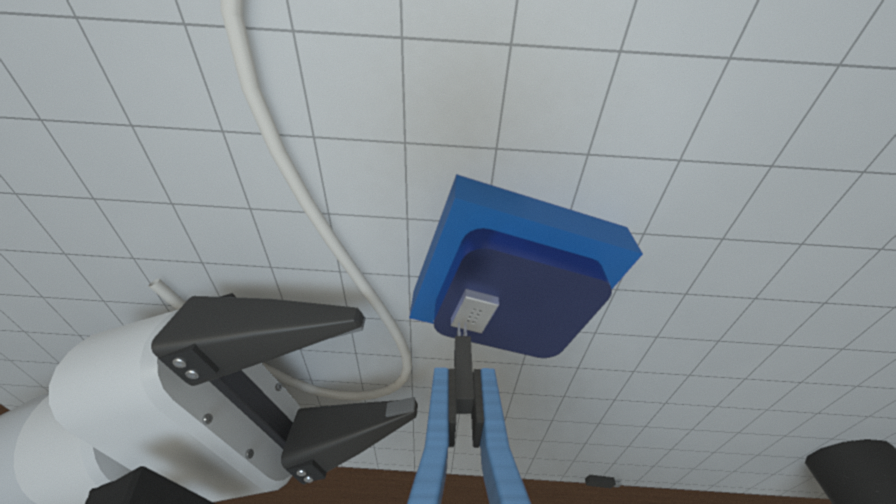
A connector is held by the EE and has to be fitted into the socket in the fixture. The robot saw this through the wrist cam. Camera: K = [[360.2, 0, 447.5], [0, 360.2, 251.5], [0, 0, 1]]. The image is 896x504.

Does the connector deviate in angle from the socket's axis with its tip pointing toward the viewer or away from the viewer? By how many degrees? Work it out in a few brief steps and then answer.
Tip at (461, 329)
30 mm back along its center line: (464, 399)
If it were straight, that would be at (460, 398)
The difference has a component of 0.9 px away from the viewer
At about 1.49 px/mm, that's 0.9 / 1.49 = 0.6 mm
Its back end leans asin(0.6 / 30) = 1° that way, so its tip points toward the viewer
Final answer: Toward, 1°
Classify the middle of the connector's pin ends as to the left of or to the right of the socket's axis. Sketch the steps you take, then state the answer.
Tip at (461, 329), socket at (474, 316)
Gap along the axis ≈ 5.4 mm
Pushed straight in, it lands at (461, 318)
Its miss has a component of 12.3 px to the left
Scale that way ≈ 2.39 px/mm
Offset = 12.3 / 2.39 = 5.1 mm
Final answer: Left
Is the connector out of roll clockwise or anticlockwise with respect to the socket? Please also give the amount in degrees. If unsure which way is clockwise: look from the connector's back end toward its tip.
Anticlockwise, 16°
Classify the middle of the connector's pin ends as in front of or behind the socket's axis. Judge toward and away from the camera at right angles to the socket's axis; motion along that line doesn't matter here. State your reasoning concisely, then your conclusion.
Tip at (461, 329), socket at (474, 316)
Gap along the axis ≈ 5.4 mm
Pushed straight in, it lands at (461, 318)
Its miss has a component of 2.7 px away from the viewer
Scale that way ≈ 1.57 px/mm
Offset = 2.7 / 1.57 = 1.7 mm
Final answer: Behind
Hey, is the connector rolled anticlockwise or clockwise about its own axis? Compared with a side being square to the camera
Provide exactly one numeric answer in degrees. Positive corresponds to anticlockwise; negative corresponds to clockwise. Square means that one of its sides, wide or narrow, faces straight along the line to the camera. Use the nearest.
-4
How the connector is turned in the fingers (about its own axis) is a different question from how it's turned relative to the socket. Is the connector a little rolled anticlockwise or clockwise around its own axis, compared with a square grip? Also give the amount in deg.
0°
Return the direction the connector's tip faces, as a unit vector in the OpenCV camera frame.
[0.00, -0.65, 0.76]
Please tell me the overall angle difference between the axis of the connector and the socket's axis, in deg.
3°
